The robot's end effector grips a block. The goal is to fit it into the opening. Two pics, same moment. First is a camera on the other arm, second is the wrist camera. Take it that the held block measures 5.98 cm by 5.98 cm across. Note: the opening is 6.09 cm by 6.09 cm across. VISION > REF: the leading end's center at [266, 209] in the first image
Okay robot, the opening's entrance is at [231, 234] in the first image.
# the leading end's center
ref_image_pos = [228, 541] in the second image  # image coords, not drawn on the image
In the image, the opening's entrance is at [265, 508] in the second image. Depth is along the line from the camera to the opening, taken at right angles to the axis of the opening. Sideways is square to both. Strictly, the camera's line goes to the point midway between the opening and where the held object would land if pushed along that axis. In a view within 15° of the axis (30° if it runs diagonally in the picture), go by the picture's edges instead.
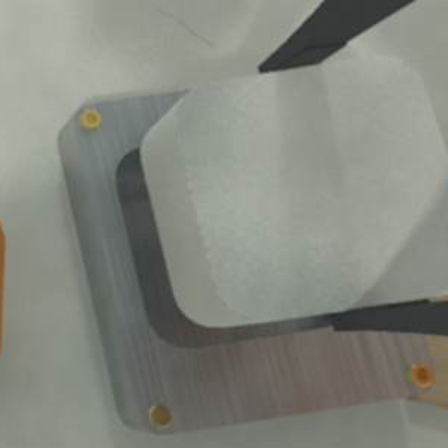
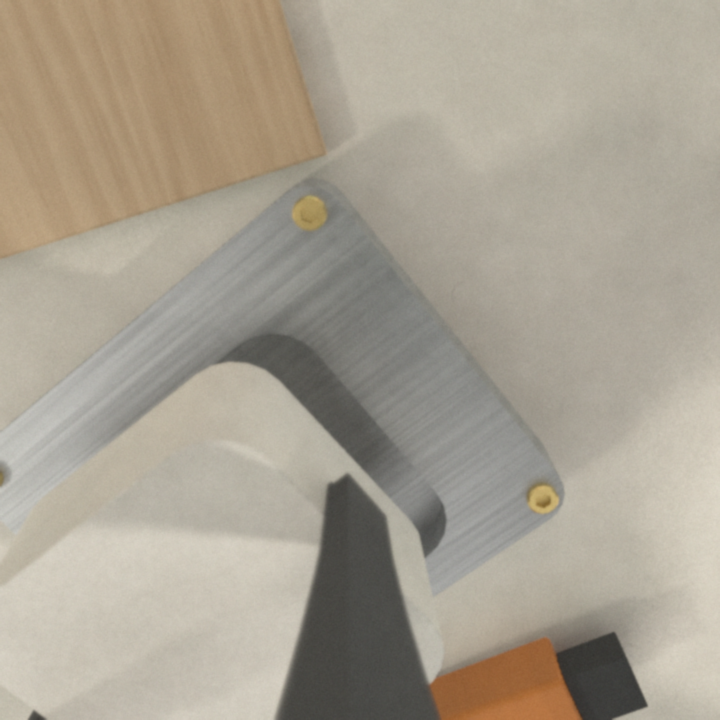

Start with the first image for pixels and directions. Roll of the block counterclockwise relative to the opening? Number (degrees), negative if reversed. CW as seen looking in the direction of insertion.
0
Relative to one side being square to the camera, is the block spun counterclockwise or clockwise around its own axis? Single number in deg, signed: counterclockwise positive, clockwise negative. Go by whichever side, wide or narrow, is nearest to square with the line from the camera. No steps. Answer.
-15
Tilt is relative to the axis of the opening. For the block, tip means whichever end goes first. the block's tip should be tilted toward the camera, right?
yes
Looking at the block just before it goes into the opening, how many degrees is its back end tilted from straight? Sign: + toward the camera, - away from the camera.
+6°
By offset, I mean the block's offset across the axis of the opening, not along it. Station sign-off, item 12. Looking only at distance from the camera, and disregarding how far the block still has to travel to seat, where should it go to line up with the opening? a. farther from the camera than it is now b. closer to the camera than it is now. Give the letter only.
b
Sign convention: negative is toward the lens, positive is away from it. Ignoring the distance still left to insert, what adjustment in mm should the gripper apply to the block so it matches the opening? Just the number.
-4.3
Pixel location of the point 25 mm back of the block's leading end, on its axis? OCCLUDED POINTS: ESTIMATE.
[312, 188]
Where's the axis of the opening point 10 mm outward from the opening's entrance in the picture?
[249, 228]
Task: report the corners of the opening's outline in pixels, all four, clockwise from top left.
[107, 151], [302, 123], [362, 322], [155, 354]
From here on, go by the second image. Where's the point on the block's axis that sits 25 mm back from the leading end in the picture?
[214, 630]
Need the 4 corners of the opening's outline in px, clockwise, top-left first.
[61, 486], [280, 311], [467, 529], [251, 676]
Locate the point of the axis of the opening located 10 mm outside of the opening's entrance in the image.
[258, 532]
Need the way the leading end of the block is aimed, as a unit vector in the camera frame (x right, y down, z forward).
[-0.06, -0.38, 0.92]
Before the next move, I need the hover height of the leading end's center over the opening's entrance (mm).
14.0 mm
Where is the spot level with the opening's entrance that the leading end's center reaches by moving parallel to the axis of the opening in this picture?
[239, 506]
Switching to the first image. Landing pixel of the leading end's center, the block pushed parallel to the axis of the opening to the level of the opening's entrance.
[239, 219]
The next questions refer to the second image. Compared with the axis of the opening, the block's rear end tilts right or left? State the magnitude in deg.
right, 6 deg
